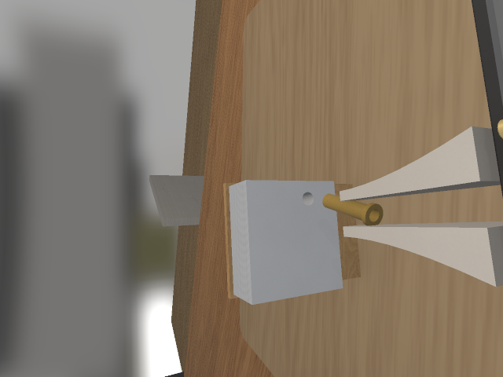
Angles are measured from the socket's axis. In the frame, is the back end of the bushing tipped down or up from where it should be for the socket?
down
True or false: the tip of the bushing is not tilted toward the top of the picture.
False
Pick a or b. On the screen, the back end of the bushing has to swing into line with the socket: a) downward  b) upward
b
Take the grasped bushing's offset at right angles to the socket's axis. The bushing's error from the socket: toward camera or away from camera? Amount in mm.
Toward camera, 5.9 mm.
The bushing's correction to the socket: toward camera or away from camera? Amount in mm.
Away from camera, 5.9 mm.
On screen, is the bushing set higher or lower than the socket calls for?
lower
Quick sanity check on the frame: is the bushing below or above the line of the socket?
Below
